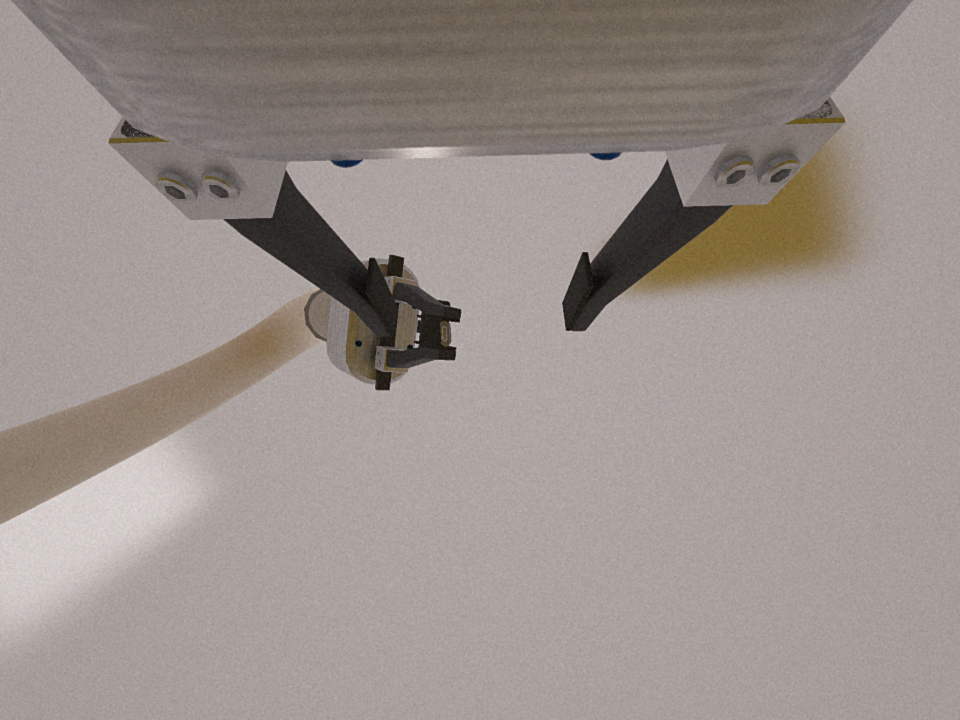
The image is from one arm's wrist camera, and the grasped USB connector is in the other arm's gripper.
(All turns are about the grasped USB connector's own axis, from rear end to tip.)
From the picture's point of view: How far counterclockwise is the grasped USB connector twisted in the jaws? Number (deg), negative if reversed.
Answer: 11

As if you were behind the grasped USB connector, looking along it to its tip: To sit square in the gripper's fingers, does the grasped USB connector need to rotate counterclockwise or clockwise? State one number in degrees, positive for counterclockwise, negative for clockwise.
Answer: 11
